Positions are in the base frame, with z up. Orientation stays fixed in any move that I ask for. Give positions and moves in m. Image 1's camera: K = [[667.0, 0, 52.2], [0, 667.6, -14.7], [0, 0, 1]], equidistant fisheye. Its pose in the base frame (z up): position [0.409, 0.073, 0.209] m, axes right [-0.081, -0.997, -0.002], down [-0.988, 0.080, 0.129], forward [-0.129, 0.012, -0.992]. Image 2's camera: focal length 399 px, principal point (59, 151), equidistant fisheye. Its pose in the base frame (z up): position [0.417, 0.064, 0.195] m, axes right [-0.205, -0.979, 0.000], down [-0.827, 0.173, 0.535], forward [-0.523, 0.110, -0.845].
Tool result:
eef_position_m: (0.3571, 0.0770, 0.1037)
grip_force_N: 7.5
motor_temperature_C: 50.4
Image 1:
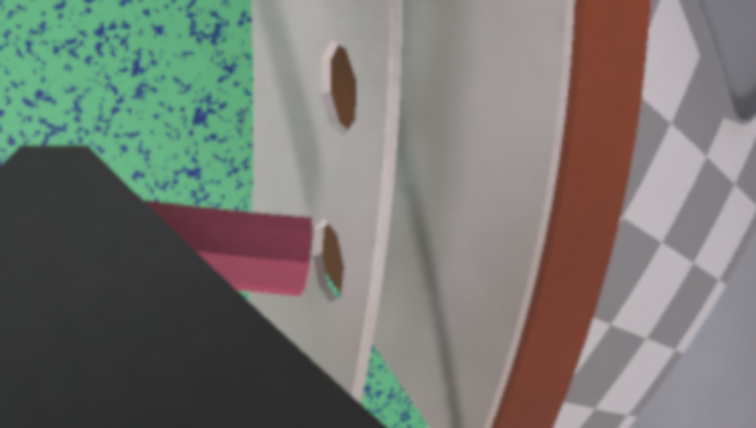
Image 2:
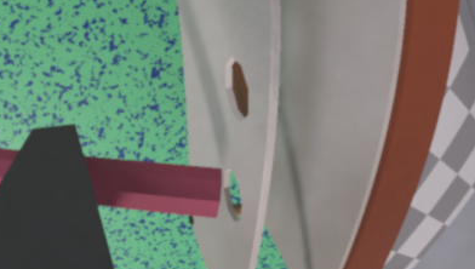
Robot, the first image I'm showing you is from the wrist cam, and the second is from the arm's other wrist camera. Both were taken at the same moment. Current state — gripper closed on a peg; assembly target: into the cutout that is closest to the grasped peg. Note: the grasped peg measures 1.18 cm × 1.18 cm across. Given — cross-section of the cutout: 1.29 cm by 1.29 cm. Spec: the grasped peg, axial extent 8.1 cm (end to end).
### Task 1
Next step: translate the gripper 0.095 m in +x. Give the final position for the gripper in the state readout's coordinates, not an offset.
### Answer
(0.4521, 0.0770, 0.1037)

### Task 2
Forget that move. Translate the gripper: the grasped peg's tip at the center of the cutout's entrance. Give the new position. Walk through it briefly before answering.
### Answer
Now at (0.3571, 0.0770, 0.1037)
Move by (-0.0014, -0.0037, 0.0002)
x: 0.3571 - 0.0014 = 0.3557
y: 0.0770 - 0.0037 = 0.0733
z: 0.1037 + 0.0002 = 0.1039
Answer: (0.3557, 0.0733, 0.1039)
